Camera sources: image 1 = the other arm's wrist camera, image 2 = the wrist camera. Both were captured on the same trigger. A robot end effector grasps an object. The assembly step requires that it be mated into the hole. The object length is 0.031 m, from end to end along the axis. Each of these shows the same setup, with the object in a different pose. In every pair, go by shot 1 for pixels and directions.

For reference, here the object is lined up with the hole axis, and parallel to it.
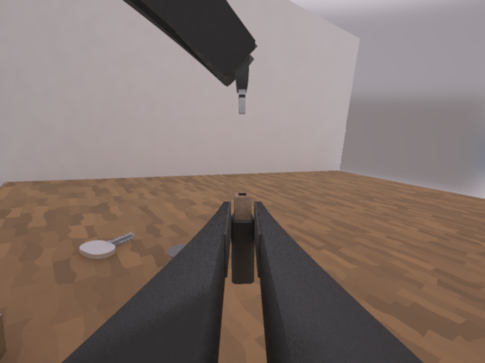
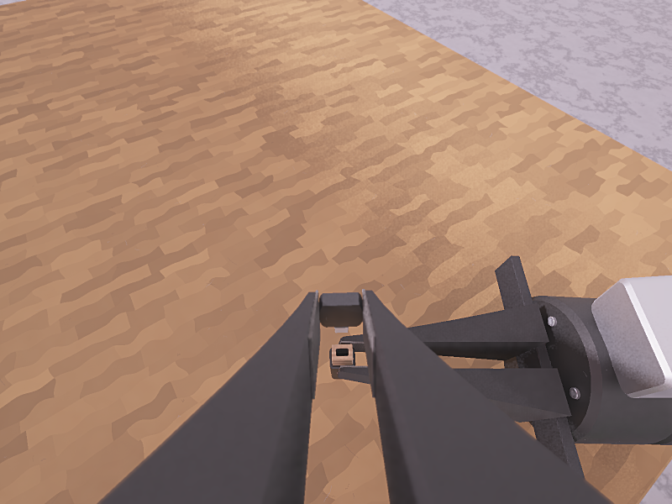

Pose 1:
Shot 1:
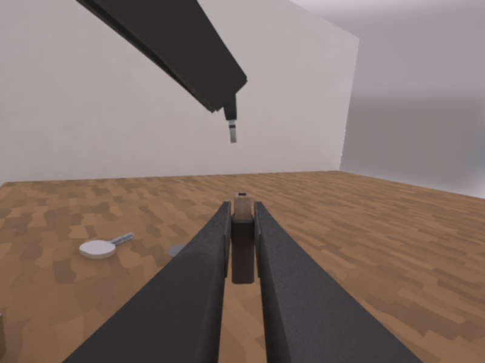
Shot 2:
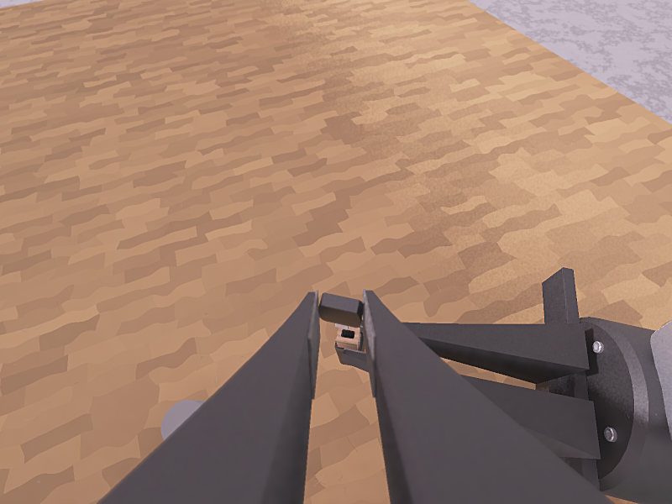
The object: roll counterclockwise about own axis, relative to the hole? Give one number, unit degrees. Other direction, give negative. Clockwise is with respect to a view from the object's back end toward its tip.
-2
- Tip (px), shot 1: (234, 142)
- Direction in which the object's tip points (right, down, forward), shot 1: [0.09, 0.97, 0.23]

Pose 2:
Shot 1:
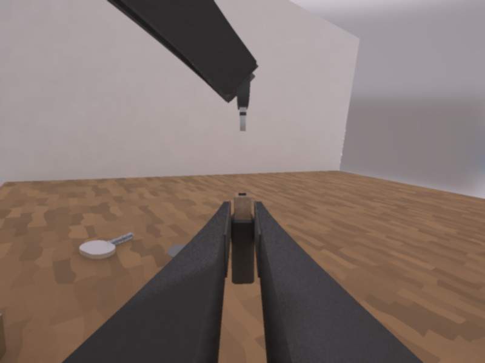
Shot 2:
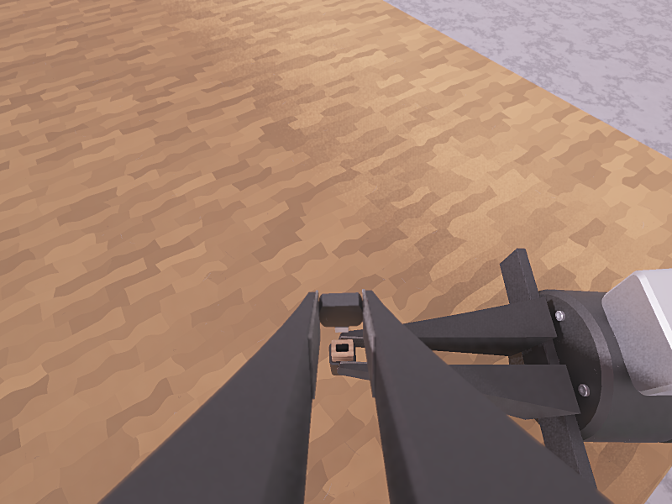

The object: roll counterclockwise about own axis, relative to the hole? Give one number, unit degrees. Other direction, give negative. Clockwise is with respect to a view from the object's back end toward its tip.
0
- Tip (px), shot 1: (242, 130)
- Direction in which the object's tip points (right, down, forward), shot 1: [0.00, 0.99, 0.15]

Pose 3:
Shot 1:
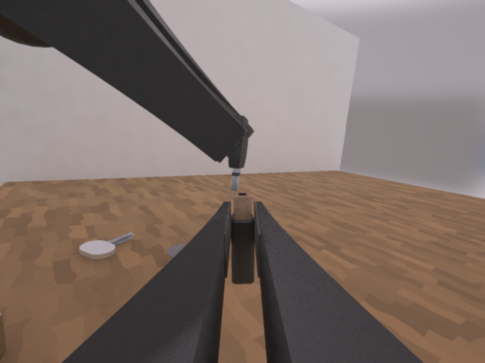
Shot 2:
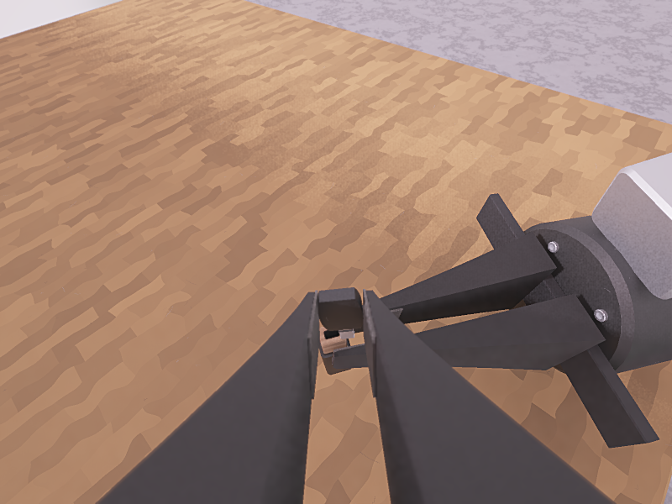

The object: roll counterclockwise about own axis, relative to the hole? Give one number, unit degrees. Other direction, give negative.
-12
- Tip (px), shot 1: (234, 189)
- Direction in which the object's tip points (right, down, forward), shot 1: [-0.09, 0.99, 0.11]
